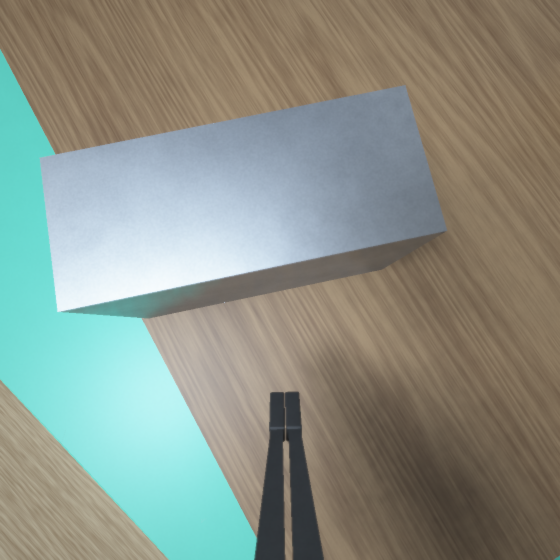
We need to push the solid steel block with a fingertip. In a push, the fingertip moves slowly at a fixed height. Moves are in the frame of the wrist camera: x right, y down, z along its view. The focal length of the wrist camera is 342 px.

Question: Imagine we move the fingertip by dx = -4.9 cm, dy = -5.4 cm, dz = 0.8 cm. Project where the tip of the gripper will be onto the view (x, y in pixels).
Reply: [163, 257]

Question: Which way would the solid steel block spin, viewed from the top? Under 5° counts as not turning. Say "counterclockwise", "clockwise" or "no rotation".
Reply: clockwise

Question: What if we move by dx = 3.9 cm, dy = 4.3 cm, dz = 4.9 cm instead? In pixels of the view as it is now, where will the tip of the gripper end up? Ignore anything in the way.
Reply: [359, 449]

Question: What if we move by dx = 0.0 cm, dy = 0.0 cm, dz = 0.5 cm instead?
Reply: [284, 393]
